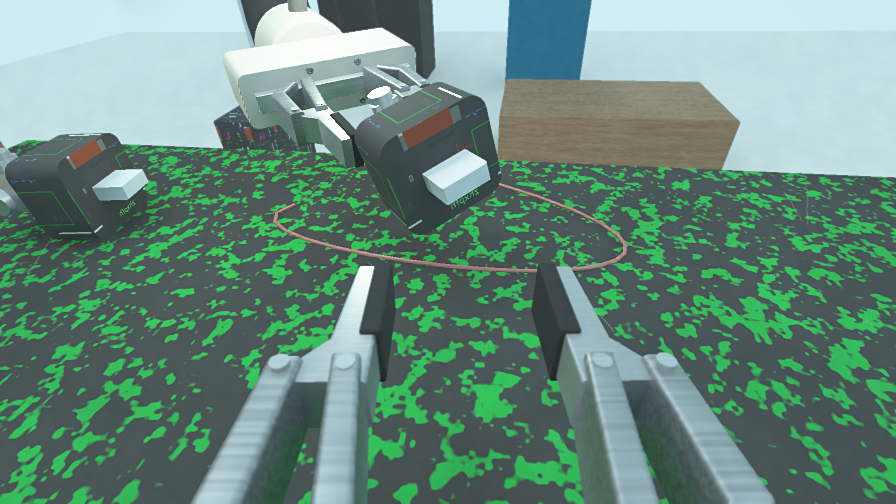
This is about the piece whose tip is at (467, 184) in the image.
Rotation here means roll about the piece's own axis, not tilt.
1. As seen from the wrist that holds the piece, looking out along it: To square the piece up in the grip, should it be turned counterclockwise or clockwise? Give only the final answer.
Counterclockwise

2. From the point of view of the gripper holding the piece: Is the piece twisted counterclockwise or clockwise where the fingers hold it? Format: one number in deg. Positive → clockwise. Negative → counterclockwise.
+14

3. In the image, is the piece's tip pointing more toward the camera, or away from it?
Toward
